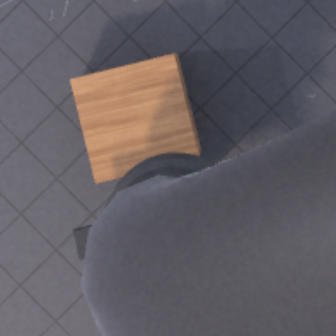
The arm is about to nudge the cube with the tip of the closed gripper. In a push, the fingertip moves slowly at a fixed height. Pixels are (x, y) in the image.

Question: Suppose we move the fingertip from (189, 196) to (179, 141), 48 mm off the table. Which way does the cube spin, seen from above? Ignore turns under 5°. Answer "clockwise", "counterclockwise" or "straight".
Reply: counterclockwise
